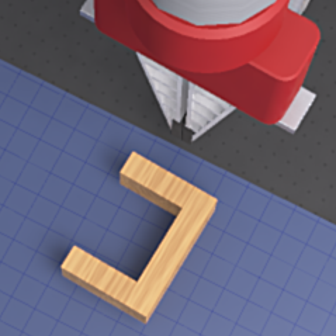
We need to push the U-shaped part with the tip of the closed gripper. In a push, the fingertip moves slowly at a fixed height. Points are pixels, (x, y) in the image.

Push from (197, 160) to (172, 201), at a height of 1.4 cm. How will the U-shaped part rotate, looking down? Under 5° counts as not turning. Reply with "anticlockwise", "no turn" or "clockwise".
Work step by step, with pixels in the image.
In the image, it goes mostly down.
The center of mass is at (149, 243).
The push's line passes through the center of mass.
Pushing down, through the center of mass, slides it with almost no turn.
Answer: no turn
